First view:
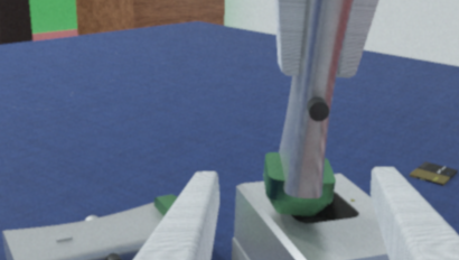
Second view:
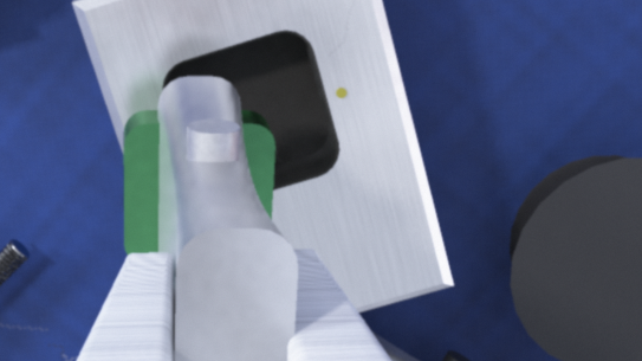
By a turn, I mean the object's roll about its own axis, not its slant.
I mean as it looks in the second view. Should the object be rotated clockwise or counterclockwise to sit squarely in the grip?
counterclockwise
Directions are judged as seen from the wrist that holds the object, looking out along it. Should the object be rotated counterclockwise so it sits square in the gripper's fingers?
yes
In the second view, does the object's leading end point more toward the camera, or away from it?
away
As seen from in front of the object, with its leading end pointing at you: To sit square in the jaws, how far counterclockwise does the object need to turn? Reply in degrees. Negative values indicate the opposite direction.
-2.5
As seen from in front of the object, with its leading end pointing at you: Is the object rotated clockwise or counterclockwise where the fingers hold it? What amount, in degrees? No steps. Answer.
counterclockwise, 2.5°
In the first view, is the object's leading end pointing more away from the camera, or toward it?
away
